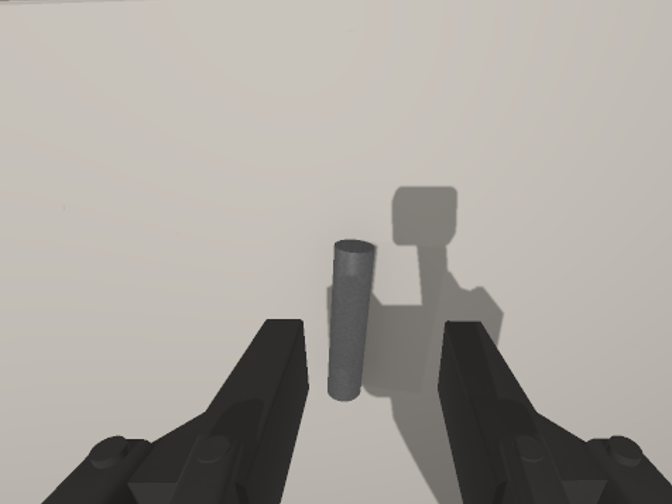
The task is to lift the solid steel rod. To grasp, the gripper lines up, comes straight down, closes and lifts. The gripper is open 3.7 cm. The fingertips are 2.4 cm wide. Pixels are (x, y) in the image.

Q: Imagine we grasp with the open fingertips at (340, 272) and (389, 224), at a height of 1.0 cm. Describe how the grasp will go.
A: A finger hits the solid steel rod on the way in.
